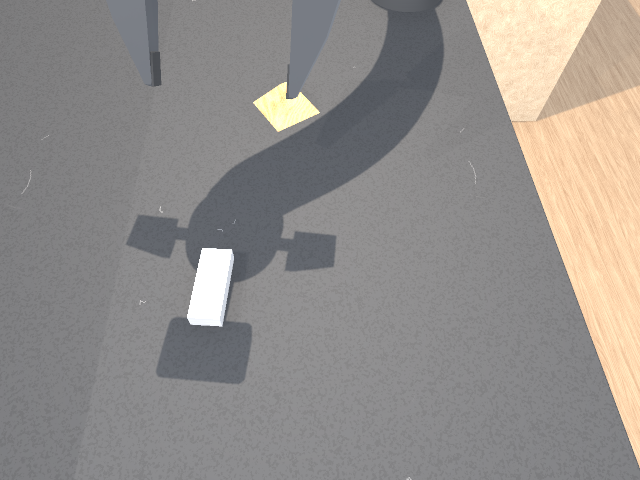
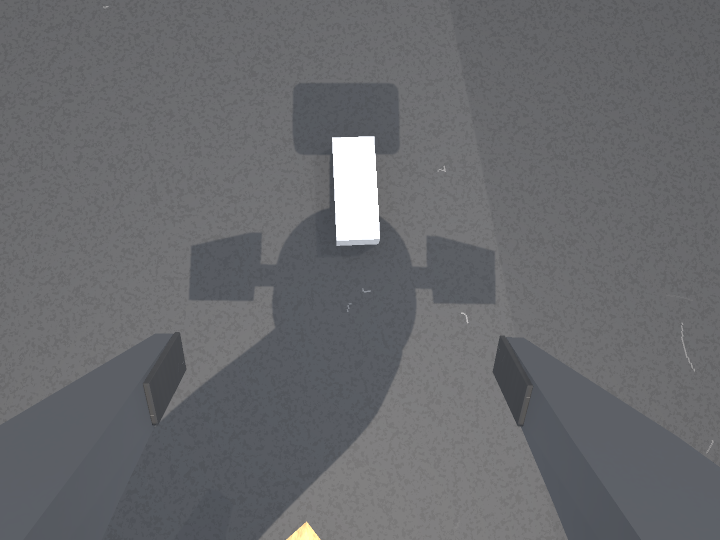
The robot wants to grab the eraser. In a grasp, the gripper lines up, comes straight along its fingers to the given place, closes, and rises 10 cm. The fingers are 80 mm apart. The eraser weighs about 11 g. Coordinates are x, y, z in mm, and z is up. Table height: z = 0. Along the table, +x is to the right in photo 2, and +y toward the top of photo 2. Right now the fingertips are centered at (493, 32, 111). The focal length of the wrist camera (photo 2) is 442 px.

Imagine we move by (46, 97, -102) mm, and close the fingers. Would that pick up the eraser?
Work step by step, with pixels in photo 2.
Open fingertips: (354, 157) and (505, 161)
Their height above the table: 9 mm
Way in: a finger hits the eraser at (353, 171).
Answer: No.
